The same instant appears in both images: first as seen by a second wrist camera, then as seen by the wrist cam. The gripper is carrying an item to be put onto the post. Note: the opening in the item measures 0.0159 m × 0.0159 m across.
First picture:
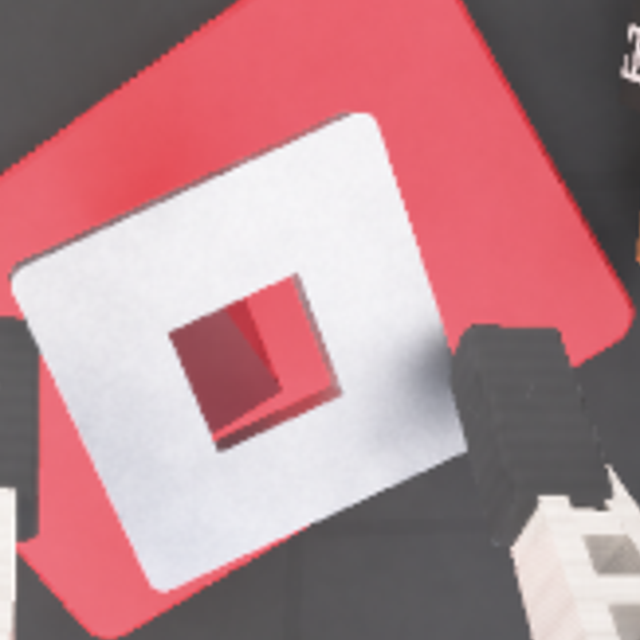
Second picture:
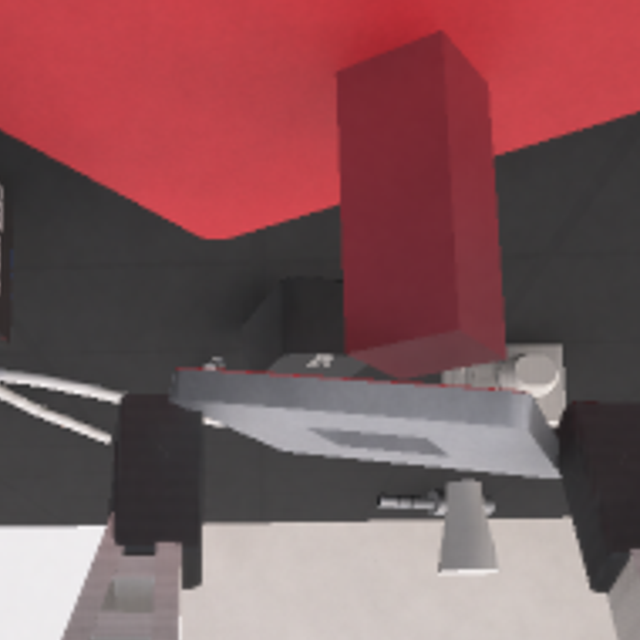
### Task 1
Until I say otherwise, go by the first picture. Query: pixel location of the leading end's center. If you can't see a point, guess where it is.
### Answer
(246, 354)
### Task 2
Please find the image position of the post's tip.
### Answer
(196, 378)
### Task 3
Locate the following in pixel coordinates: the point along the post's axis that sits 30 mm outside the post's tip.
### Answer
(225, 495)
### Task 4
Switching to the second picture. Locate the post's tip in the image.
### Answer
(427, 356)
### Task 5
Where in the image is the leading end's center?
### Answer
(383, 412)
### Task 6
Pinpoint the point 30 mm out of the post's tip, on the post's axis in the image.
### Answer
(439, 593)
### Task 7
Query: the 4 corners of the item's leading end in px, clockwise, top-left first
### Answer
(167, 365), (531, 390), (566, 451), (287, 426)
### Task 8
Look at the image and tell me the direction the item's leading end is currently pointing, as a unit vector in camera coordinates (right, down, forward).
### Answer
[0.15, -0.99, 0.08]
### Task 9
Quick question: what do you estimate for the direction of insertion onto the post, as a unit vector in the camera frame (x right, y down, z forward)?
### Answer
[-0.01, -0.98, 0.18]
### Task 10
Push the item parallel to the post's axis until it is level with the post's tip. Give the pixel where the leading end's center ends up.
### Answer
(381, 369)
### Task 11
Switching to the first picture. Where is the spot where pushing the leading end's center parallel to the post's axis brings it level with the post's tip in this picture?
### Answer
(240, 337)
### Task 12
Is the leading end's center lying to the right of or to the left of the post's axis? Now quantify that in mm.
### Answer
right, 6 mm
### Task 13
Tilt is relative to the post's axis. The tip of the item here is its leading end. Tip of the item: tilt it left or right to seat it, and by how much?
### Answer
Right by 11°
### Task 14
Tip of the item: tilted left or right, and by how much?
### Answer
Left by 11°
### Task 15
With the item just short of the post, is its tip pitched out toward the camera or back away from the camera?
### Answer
Back away from the camera
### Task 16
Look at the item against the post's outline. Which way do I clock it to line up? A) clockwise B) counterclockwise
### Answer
B
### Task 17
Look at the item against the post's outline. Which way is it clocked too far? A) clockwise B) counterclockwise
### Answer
A
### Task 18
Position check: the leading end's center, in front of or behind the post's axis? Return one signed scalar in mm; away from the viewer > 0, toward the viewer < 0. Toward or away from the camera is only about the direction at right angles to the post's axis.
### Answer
-4
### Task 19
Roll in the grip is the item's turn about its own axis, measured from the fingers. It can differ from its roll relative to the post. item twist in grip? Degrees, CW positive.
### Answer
-25°
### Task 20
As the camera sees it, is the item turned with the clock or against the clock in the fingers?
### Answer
against
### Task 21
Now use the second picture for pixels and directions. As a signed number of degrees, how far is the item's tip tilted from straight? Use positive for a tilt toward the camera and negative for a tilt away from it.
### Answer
+4°
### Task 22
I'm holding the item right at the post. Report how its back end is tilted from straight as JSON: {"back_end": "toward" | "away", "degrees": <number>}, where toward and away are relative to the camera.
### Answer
{"back_end": "away", "degrees": 4}
